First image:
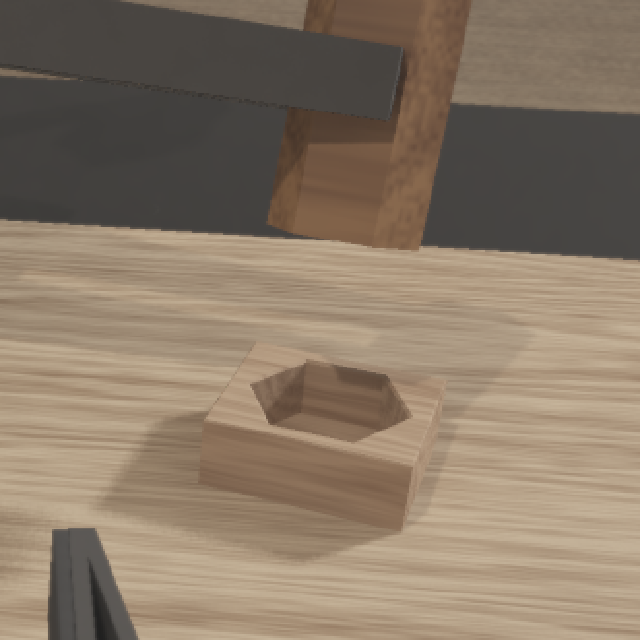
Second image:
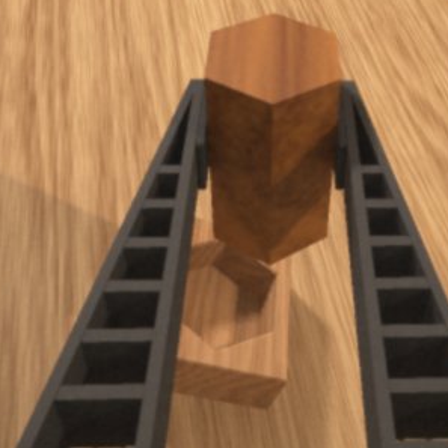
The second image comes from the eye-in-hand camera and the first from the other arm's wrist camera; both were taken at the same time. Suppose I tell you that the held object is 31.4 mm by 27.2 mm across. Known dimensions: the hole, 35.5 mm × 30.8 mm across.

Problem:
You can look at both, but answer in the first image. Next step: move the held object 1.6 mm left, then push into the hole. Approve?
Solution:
No. That move goes the wrong way. Swing the held object's tail end 4 deg left and 19 deg to the near side, pivoting on its tip. Turn it 2 deg clockwise, as seen from its tail end. Shift the held object 1.6 mm right. Then slide it straight in.
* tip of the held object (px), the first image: (341, 237)
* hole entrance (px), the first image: (328, 398)
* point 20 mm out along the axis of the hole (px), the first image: (339, 316)
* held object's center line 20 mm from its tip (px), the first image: (361, 138)
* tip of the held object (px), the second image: (270, 212)
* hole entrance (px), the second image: (224, 289)
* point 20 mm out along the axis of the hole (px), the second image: (247, 247)
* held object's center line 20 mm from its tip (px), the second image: (271, 154)
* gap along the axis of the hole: 37.7 mm
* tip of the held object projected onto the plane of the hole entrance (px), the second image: (225, 294)
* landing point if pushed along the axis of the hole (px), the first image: (321, 397)
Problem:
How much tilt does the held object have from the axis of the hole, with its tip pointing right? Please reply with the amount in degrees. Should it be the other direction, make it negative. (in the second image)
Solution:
18
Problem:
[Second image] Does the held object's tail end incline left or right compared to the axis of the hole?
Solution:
left
